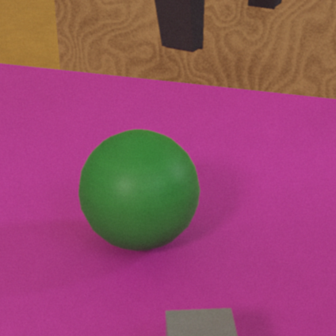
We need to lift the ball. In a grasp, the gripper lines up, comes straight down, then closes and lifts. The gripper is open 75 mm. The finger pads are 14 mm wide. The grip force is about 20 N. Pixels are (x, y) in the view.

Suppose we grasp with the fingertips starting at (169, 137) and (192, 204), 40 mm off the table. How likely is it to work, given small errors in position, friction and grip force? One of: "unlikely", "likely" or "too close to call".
too close to call
